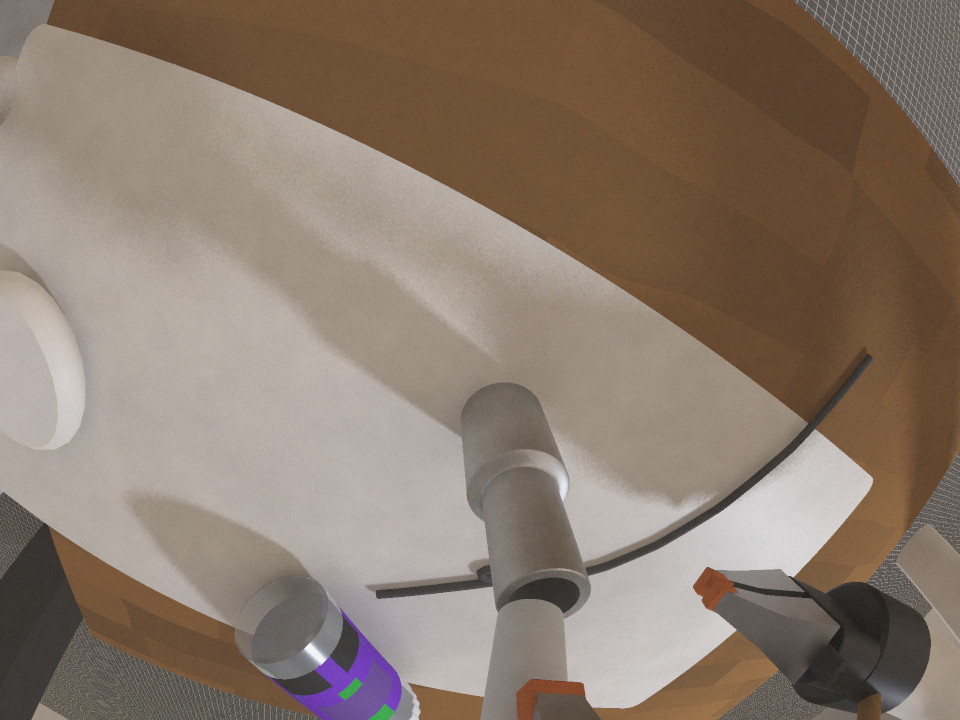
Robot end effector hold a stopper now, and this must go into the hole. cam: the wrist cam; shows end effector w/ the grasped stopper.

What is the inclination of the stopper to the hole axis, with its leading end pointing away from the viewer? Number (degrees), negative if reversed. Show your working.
Leading end at (530, 618)
20 mm back along its center line: (527, 680)
If it were straight, that would be at (542, 680)
The difference has a component of 1.9 px toward the viewer
At about 1.65 px/mm, that's 1.9 / 1.65 = 1.2 mm
Its back end leans asin(1.2 / 20) = 3° that way, so its leading end points away from the viewer
Answer: 3

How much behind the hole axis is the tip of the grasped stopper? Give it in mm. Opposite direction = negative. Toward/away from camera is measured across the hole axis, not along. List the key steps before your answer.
Leading end at (530, 618), hole at (544, 600)
Gap along the axis ≈ 3.5 mm
Pushed straight in, it lands at (528, 608)
Its miss has a component of 4.9 px away from the viewer
Scale that way ≈ 1.98 px/mm
Offset = 4.9 / 1.98 = 2.5 mm
Answer: 2.5

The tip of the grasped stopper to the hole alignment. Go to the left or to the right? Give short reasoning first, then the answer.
Leading end at (530, 618), hole at (544, 600)
Gap along the axis ≈ 3.5 mm
Pushed straight in, it lands at (528, 608)
Its miss has a component of 17.1 px to the left
Scale that way ≈ 3.63 px/mm
Offset = 17.1 / 3.63 = 4.7 mm
Answer: Right

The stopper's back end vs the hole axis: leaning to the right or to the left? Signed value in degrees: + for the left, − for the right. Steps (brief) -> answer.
Leading end at (530, 618)
20 mm back along its center line: (527, 680)
If it were straight, that would be at (542, 680)
The difference has a component of 14.6 px to the left
At about 4.1 px/mm, that's 14.6 / 4.1 = 3.6 mm
Its back end leans asin(3.6 / 20) = 10° that way, so its leading end points to the right
Answer: 10

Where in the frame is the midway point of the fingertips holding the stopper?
(523, 712)

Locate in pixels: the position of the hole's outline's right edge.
(579, 591)

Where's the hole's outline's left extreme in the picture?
(508, 607)

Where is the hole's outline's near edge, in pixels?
(540, 579)

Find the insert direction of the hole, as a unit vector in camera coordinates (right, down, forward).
[-0.08, -0.39, 0.92]

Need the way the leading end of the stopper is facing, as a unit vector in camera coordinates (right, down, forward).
[0.11, -0.37, 0.92]

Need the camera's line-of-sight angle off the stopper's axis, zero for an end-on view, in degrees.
54

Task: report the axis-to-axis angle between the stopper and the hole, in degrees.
11
